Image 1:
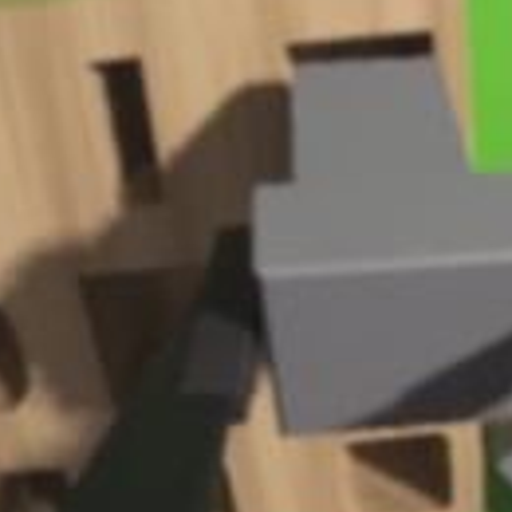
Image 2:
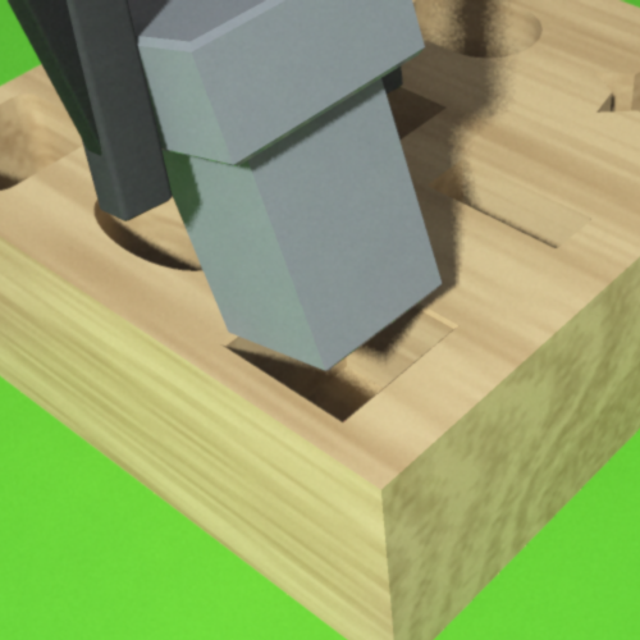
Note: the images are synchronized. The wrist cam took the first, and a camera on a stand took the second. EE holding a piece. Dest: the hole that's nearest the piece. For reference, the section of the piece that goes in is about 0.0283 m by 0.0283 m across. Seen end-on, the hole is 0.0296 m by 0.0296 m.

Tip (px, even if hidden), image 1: [365, 117]
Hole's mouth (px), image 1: [363, 108]
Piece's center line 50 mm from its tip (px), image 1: [392, 302]
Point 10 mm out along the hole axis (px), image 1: [366, 123]
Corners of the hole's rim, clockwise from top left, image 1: [283, 46], [430, 32], [438, 167], [299, 182]
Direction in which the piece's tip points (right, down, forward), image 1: [-0.11, -0.68, 0.72]
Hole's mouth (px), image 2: [339, 334]
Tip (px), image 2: [335, 313]
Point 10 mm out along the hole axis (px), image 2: [334, 293]
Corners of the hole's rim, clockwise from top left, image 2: [224, 343], [336, 260], [453, 326], [342, 419]
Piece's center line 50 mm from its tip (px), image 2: [242, 51]
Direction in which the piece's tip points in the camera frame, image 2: [0.27, 0.80, 0.53]
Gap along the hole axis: 5.2 mm
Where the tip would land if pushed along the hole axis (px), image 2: [337, 334]
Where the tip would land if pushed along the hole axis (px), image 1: [364, 110]
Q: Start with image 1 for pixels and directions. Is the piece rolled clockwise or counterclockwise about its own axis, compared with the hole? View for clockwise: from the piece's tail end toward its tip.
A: Clockwise
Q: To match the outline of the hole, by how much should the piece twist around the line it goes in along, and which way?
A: Anticlockwise, 3.1°.
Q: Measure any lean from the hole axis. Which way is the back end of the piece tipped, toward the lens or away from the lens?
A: Away from the lens
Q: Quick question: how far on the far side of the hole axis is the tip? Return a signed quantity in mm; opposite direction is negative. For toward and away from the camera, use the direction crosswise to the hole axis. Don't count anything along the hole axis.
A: 0.4
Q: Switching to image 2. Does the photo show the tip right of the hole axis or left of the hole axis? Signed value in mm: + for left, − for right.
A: 0.3
